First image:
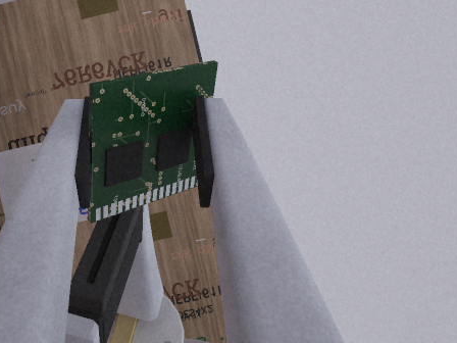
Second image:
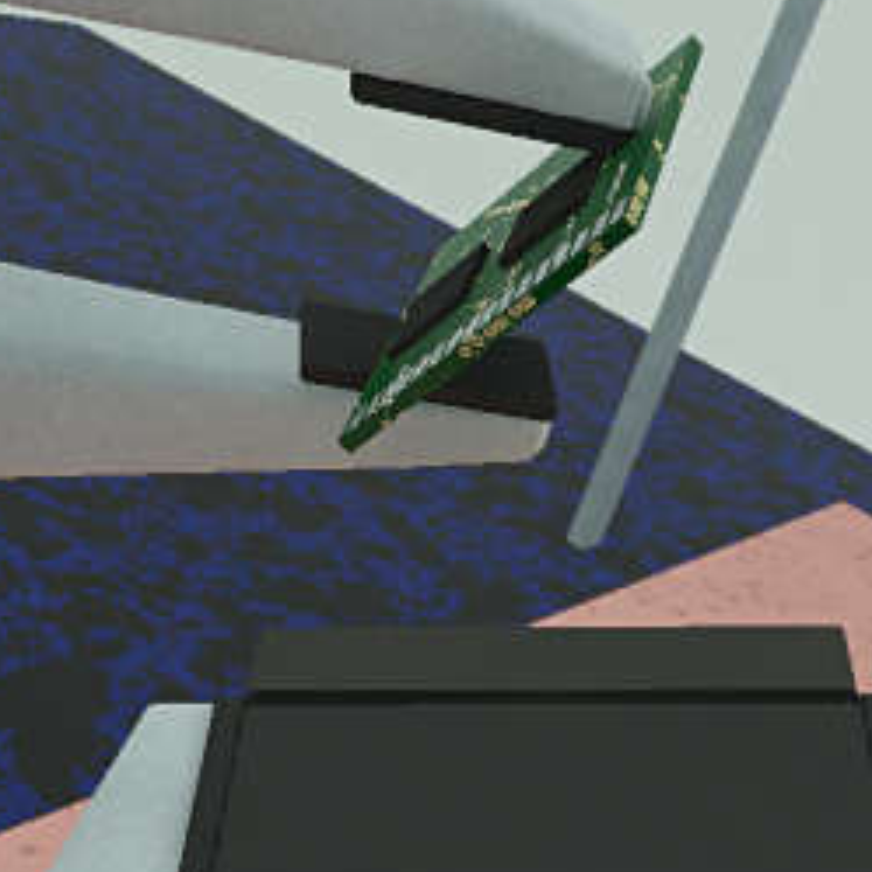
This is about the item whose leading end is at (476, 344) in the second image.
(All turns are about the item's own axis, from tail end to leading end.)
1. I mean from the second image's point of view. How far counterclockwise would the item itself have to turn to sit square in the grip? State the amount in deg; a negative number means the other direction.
32

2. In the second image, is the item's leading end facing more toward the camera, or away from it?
toward

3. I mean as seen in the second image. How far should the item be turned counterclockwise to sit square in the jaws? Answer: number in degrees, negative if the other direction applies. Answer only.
32

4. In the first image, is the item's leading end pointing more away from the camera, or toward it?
away
